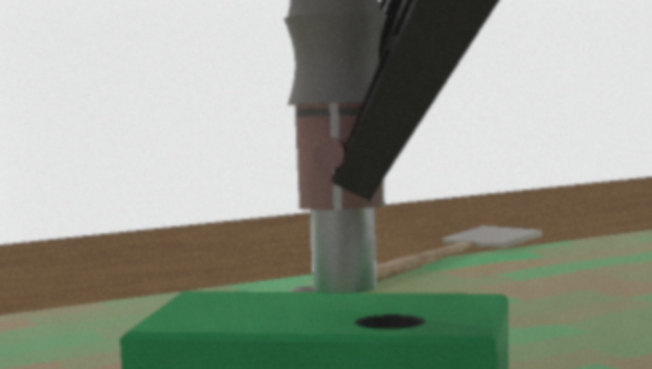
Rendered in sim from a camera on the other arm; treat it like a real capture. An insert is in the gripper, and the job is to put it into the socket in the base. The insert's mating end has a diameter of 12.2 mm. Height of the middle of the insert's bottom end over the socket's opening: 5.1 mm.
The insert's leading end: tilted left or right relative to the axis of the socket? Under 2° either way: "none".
none
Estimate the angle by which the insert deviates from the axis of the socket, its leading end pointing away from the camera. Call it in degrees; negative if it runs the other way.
-5
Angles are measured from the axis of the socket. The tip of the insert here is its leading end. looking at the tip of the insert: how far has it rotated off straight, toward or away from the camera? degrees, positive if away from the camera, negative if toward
-5°
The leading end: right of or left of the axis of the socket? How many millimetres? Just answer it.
8 mm left
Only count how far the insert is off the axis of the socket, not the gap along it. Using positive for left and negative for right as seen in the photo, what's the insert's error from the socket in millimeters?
+8 mm
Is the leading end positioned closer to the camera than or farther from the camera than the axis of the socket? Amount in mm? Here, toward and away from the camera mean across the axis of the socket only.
6 mm farther
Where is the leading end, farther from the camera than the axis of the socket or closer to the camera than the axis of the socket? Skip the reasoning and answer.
Farther
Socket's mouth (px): [389, 321]
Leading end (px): [345, 289]
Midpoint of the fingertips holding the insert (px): [343, 182]
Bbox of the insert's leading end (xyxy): [315, 286, 375, 293]
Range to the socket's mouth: 26.8 cm
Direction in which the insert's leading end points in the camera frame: [0.03, 0.99, 0.11]
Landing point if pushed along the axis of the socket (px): [345, 315]
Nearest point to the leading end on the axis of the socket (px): [389, 295]
